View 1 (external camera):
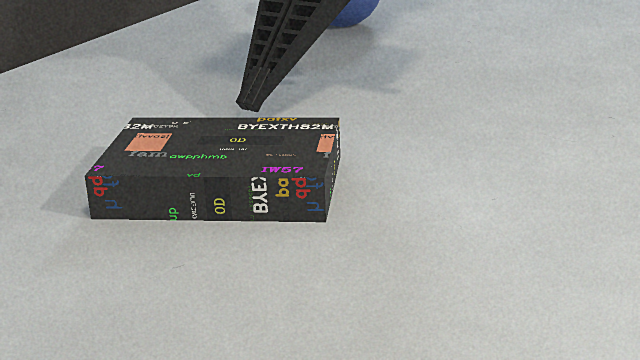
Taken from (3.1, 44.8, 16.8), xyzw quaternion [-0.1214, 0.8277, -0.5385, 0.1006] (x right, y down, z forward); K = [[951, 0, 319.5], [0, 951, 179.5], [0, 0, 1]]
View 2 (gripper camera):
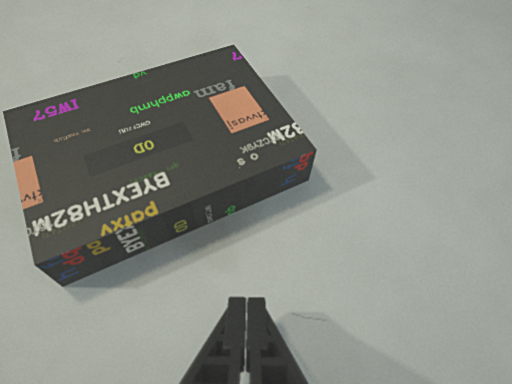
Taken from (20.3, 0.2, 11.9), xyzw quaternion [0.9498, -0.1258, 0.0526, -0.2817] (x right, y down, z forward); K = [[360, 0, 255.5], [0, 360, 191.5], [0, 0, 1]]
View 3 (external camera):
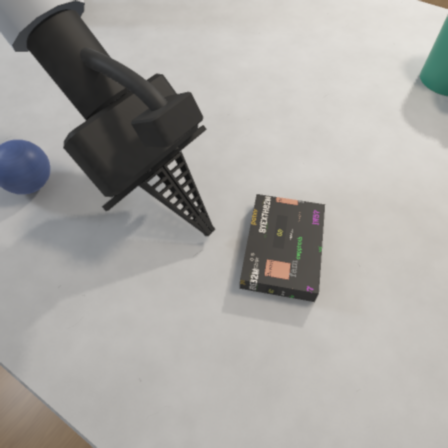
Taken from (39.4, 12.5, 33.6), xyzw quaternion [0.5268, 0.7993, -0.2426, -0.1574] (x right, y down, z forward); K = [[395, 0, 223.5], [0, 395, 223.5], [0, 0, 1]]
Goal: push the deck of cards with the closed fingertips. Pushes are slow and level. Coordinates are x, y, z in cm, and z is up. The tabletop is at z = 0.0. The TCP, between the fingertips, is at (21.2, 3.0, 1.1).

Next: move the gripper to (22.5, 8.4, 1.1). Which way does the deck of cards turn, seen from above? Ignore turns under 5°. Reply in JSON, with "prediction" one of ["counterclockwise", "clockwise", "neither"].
{"prediction": "counterclockwise"}
